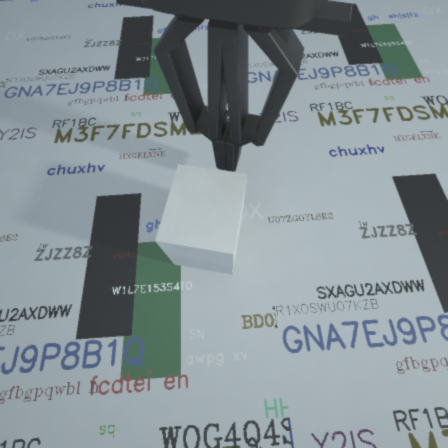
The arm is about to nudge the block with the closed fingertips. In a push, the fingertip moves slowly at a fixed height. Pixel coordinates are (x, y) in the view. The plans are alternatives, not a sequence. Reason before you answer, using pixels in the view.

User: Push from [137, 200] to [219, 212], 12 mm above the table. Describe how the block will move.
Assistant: Center of mass: [207, 223]
Looking along the push, its line passes 18 mm left of the center of mass.
Pushing on the left turns it clockwise.
Answer: It slides, and turns clockwise by about 60° (seen from above).

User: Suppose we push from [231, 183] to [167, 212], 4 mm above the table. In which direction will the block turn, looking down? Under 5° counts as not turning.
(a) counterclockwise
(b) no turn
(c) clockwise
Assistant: Center of mass: [207, 223]
Looking along the push, its line passes 34 mm right of the center of mass.
Pushing on the right turns it counterclockwise.
Answer: a

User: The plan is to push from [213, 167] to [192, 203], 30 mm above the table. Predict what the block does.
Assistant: Center of mass: [207, 223]
Looking along the push, its line passes 17 mm right of the center of mass.
Pushing on the right turns it counterclockwise.
Answer: It slides, and turns counterclockwise by about 15° (seen from above).

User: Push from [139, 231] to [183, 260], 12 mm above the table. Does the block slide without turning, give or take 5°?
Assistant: Center of mass: [207, 223]
Looking along the push, its line passes 29 mm right of the center of mass.
Pushing on the right turns it counterclockwise.
Answer: No.

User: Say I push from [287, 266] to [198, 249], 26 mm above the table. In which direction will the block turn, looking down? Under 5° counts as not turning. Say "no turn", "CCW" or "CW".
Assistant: Center of mass: [207, 223]
Looking along the push, its line passes 19 mm left of the center of mass.
Pushing on the left turns it clockwise.
Answer: CW
